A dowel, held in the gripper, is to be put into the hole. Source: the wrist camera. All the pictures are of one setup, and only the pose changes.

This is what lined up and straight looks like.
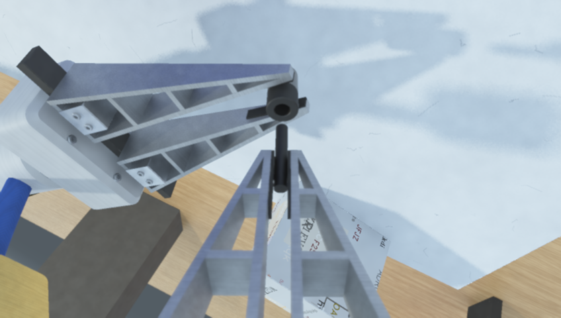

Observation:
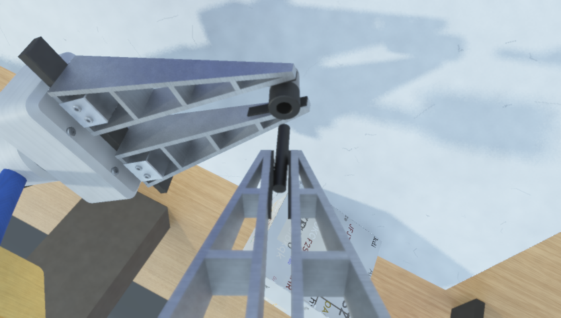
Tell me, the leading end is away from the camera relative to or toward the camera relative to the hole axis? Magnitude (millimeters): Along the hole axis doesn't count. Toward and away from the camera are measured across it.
toward, 1.3 mm
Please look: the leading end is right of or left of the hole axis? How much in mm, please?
right, 0.1 mm
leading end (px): [284, 128]
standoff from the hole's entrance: 13.9 mm
